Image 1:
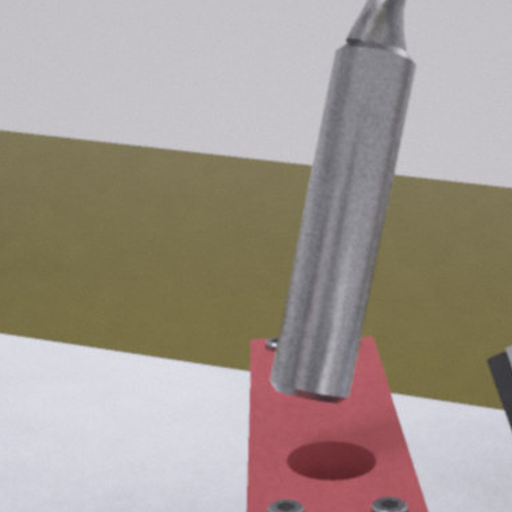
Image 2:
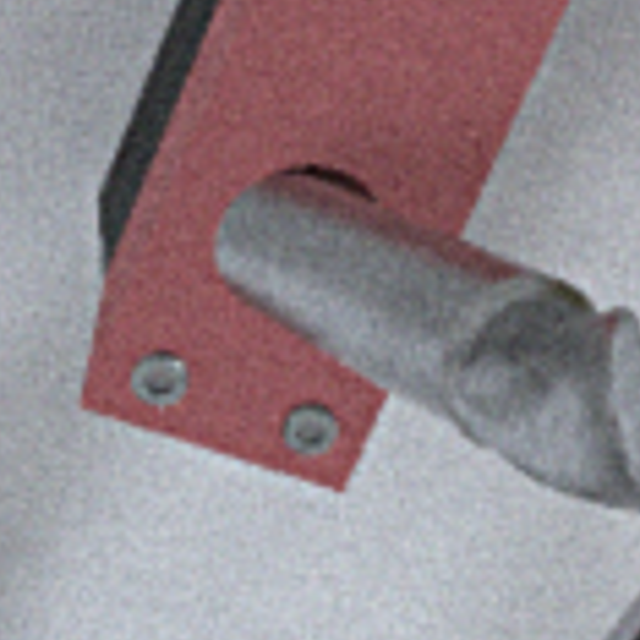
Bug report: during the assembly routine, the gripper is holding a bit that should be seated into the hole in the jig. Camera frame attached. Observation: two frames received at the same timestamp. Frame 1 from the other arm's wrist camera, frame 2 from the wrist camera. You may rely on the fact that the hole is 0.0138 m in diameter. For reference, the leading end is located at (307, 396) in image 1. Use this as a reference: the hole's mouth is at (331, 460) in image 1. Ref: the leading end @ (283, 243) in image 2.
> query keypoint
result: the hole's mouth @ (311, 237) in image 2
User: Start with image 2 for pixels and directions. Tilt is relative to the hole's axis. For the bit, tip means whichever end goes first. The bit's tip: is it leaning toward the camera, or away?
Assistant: away
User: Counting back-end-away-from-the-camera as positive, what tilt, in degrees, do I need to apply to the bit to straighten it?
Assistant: 11 degrees
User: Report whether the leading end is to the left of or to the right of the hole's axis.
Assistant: Left
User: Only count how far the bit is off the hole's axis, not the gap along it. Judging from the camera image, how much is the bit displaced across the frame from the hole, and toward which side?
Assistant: 2.4 mm toward the left
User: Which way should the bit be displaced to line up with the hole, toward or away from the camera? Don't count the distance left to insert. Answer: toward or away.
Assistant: away
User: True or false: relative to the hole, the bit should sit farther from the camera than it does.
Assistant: True
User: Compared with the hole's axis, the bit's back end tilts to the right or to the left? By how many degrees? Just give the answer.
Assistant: Right, 18°
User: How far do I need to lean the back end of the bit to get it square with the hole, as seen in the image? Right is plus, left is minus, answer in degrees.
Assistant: -18°
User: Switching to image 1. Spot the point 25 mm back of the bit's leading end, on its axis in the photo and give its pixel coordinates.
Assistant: (340, 234)
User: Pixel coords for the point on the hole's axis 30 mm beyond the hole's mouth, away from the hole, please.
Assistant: (331, 271)
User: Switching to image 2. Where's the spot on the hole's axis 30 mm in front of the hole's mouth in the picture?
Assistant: (315, 371)
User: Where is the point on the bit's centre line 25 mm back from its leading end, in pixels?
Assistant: (387, 295)
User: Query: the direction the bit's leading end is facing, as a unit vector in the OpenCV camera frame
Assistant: [-0.52, -0.17, 0.84]
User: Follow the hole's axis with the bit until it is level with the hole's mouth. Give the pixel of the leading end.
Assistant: (283, 204)
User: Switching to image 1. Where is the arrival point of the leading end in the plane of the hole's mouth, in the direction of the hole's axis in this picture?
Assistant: (308, 455)
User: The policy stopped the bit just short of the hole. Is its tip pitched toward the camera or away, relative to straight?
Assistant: Its tip is pitched toward the camera.
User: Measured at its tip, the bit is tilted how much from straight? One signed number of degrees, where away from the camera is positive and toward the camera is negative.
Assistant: -17°
